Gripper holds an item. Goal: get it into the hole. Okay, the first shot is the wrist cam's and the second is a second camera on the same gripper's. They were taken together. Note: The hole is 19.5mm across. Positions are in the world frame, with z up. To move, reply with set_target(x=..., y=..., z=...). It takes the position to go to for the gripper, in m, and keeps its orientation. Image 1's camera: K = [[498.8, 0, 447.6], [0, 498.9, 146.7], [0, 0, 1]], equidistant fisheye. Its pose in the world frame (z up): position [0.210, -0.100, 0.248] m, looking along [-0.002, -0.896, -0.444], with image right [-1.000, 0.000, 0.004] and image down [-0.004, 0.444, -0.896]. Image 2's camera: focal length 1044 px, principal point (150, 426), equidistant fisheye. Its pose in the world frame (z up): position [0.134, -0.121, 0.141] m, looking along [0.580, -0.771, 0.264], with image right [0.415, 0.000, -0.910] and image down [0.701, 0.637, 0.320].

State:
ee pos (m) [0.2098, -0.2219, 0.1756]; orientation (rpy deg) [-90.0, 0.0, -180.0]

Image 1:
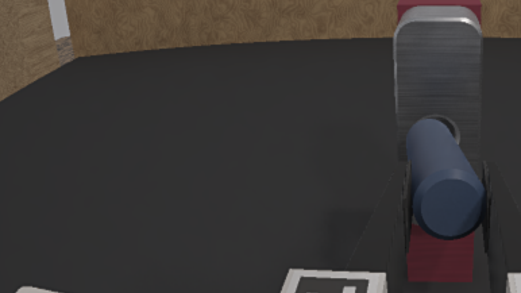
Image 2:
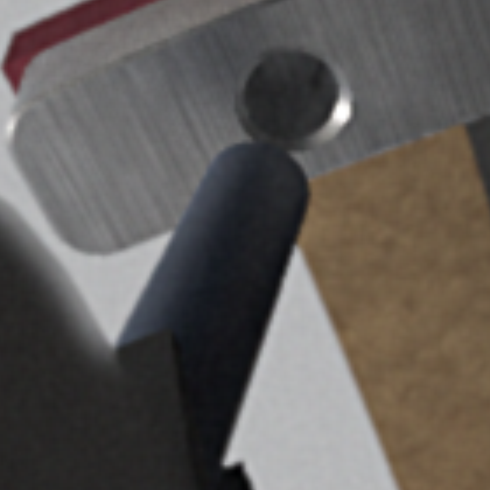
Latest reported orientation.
[-90.0, 0.0, -180.0]
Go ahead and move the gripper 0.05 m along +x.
set_target(x=0.2598, y=-0.2219, z=0.1756)
